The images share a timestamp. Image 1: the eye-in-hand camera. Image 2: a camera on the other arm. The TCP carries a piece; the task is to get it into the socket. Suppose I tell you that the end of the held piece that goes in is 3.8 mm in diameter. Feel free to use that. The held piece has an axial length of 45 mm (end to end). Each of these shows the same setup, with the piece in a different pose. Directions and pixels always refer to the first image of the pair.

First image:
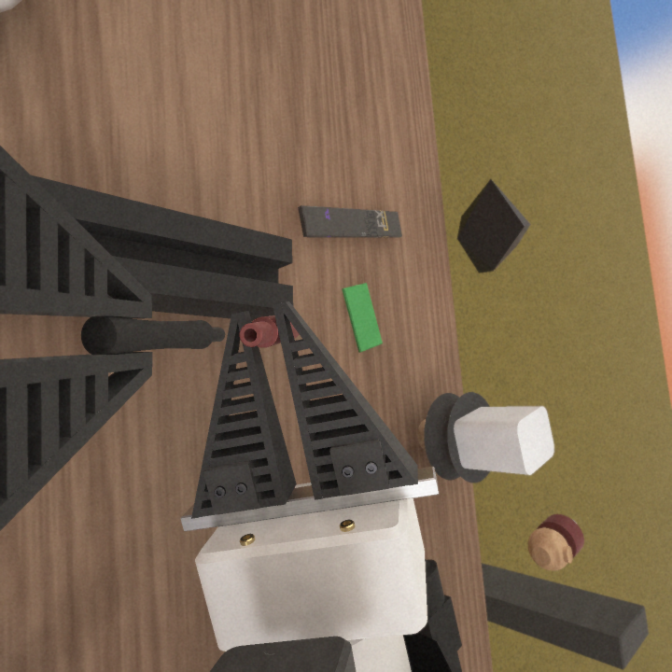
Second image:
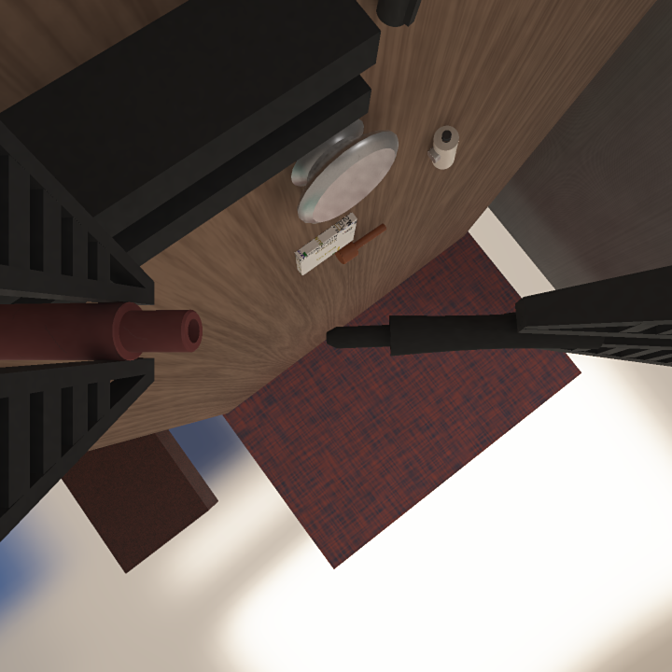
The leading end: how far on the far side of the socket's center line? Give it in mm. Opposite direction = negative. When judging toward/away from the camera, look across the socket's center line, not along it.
-1
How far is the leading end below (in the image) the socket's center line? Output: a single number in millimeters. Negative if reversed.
-2
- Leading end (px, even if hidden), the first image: (221, 334)
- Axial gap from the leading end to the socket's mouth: 24 mm

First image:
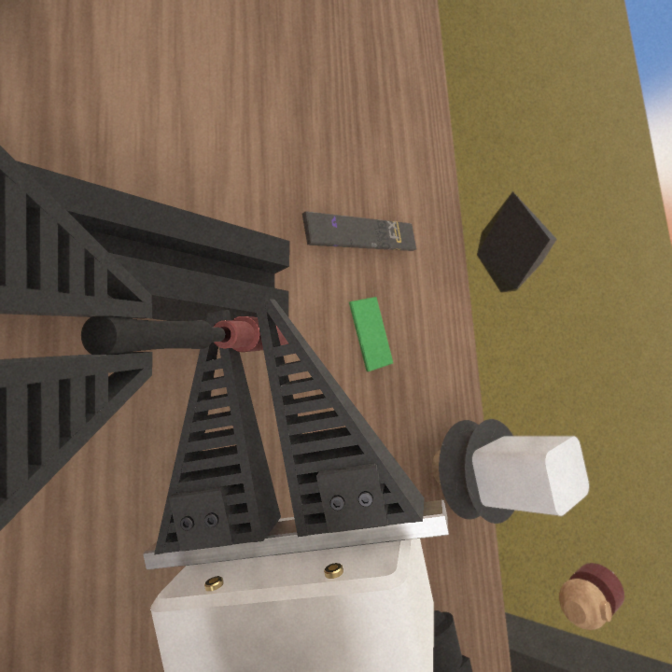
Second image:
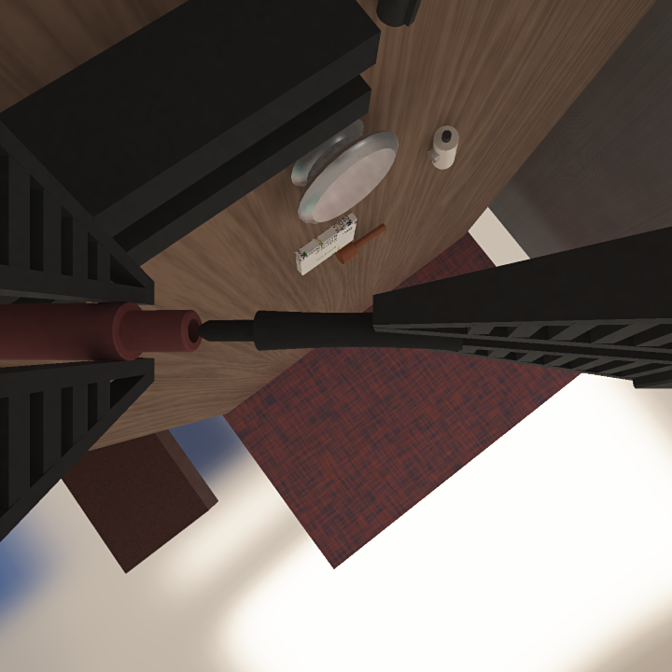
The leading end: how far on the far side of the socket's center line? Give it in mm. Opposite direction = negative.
0
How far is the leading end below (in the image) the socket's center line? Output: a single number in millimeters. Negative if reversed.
0
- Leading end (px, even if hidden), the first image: (221, 334)
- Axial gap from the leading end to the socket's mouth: 1 mm

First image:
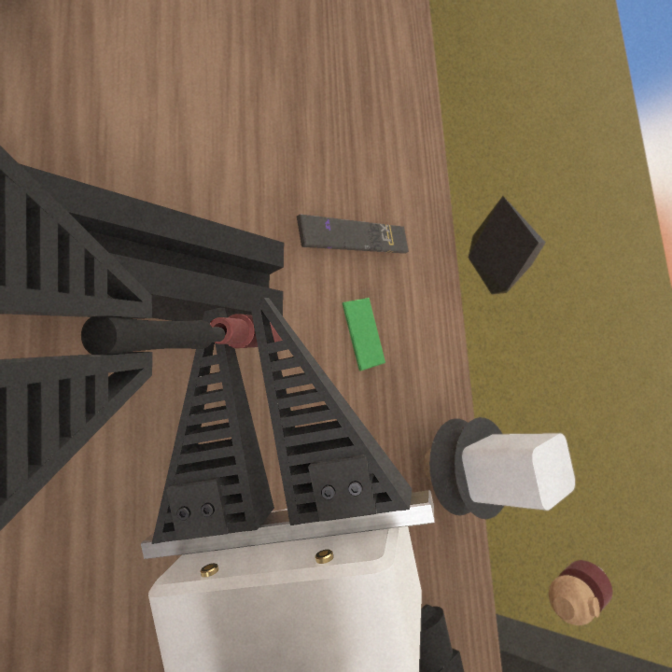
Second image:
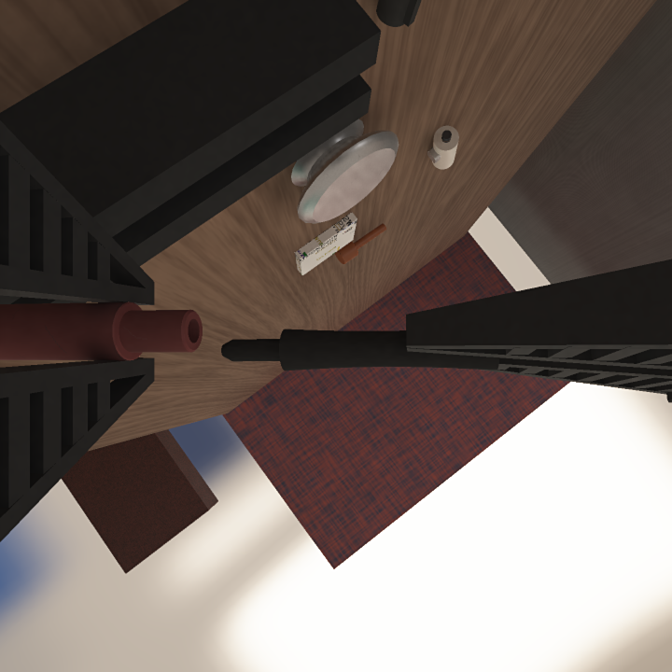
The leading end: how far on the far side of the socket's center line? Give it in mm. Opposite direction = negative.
-4
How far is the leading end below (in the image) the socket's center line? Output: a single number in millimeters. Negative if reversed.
1
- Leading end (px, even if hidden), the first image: (221, 334)
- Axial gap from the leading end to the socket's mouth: 6 mm

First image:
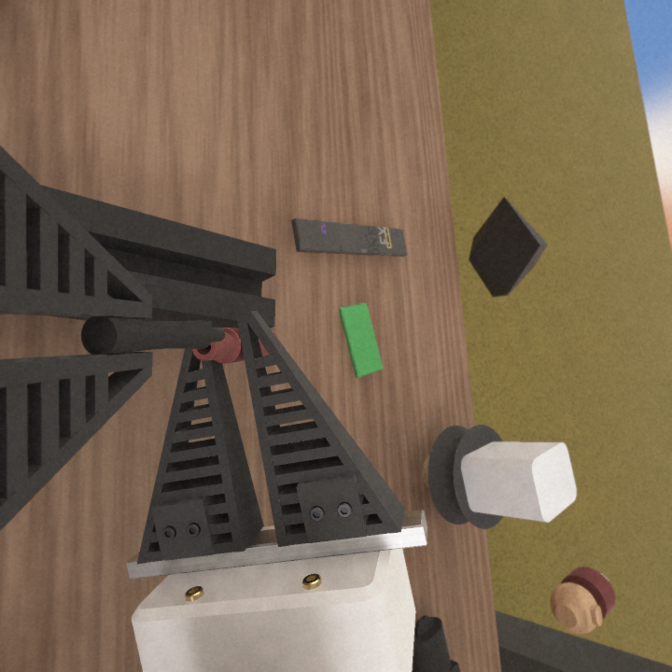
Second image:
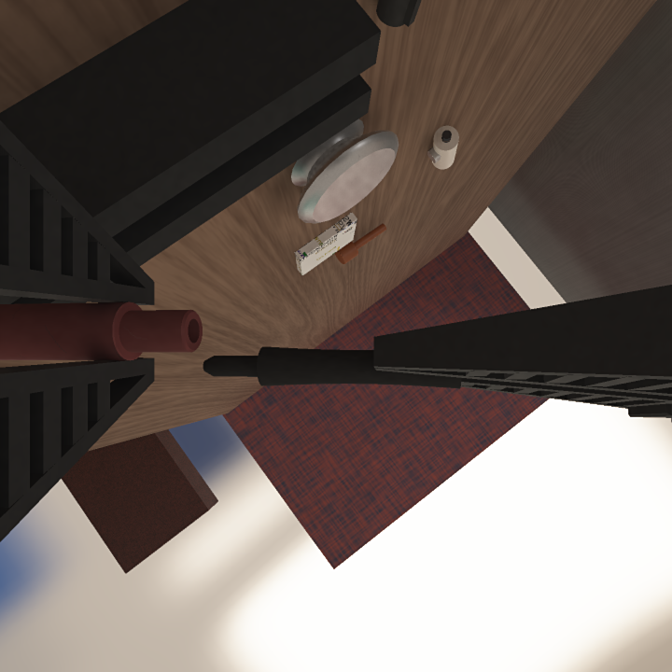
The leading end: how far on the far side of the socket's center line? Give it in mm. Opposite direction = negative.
-6
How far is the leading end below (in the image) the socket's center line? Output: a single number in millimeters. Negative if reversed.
-3
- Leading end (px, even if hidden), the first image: (221, 334)
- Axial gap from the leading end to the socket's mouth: 1 mm

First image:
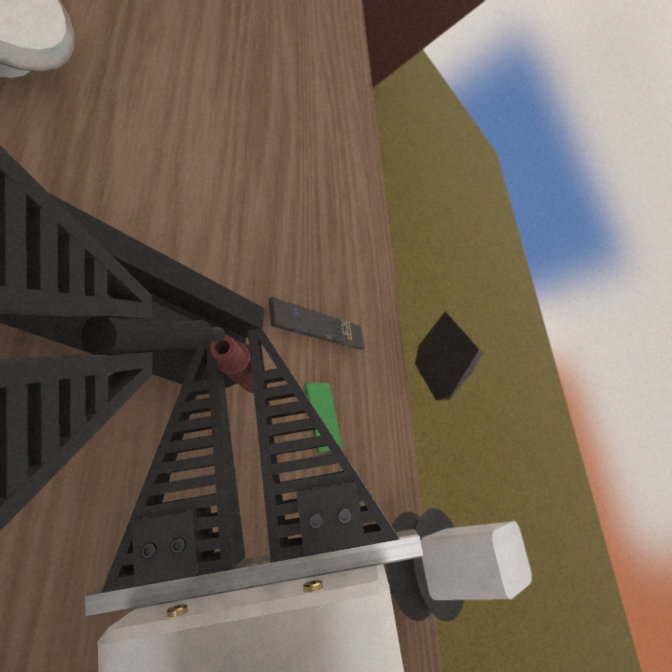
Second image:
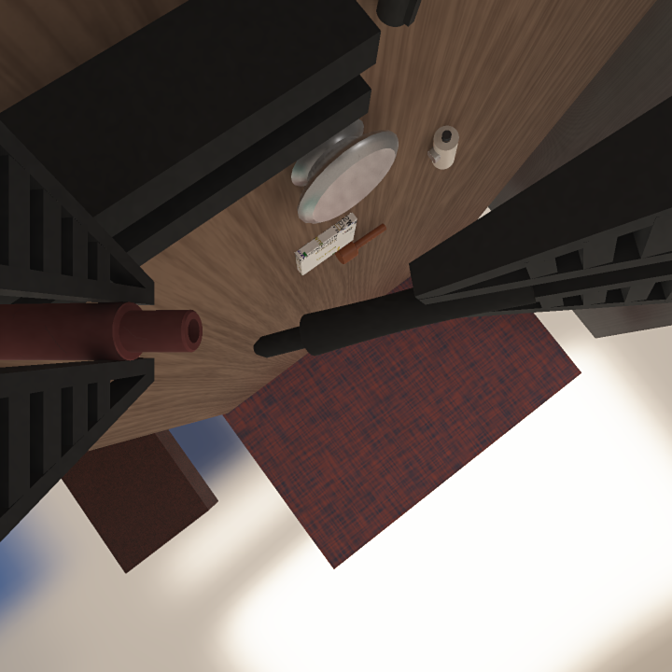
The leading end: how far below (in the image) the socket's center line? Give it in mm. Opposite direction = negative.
0
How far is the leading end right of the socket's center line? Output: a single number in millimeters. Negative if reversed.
3
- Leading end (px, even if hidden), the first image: (221, 334)
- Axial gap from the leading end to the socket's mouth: 12 mm

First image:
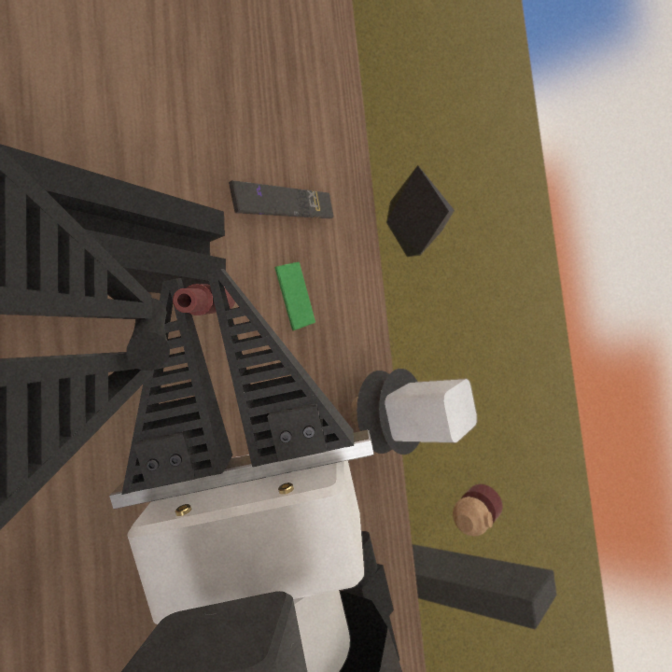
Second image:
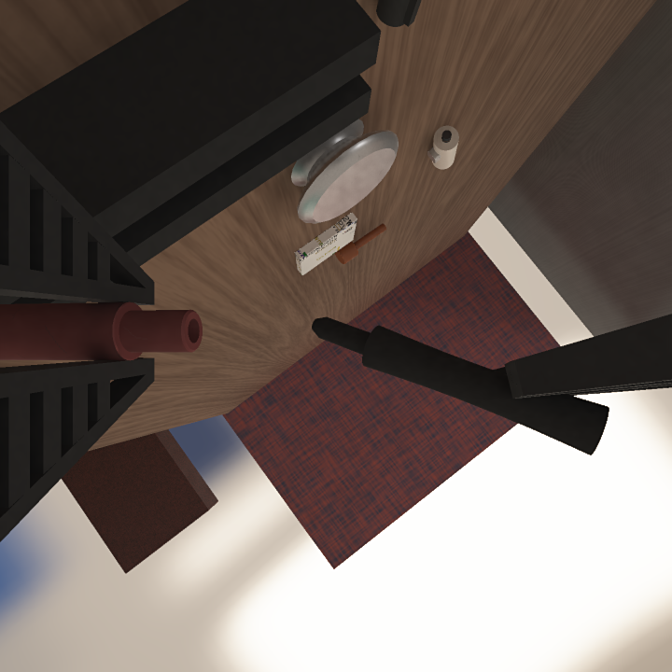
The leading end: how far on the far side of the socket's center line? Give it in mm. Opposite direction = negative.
1
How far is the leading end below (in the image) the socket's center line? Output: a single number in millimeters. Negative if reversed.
0
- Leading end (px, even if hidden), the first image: (151, 303)
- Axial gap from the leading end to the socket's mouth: 22 mm
